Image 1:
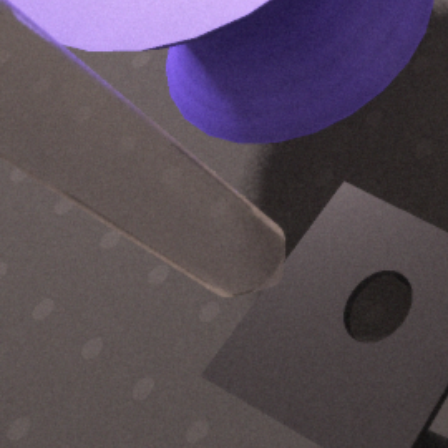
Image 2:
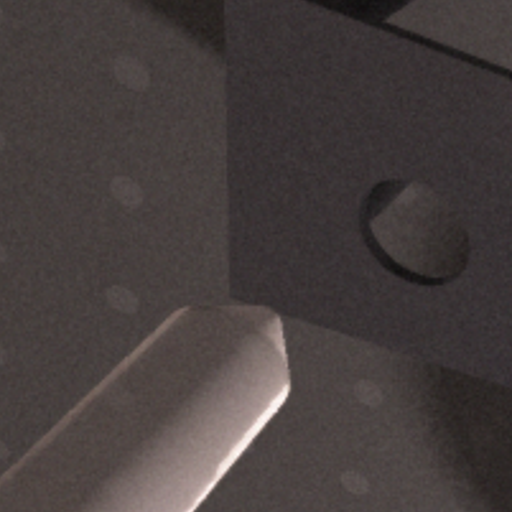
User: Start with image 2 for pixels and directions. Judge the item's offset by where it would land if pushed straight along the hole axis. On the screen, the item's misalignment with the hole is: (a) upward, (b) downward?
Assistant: (a) upward
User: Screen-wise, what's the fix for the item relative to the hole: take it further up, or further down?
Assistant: Take it further down on the screen.
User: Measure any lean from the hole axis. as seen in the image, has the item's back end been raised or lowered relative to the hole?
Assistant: it's been lowered.
